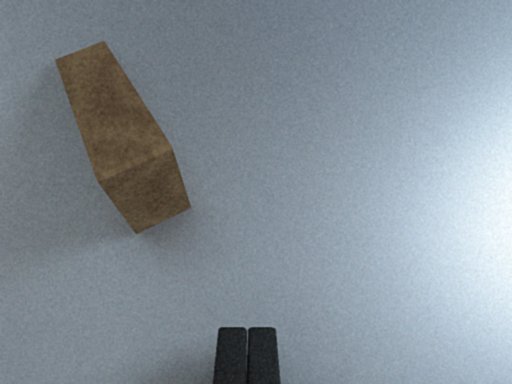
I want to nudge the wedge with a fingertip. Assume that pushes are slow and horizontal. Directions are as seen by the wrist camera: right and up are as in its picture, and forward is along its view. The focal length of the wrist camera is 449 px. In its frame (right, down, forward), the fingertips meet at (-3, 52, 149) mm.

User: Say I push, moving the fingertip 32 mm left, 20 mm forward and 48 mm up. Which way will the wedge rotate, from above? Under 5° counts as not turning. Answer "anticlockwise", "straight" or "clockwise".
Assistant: straight
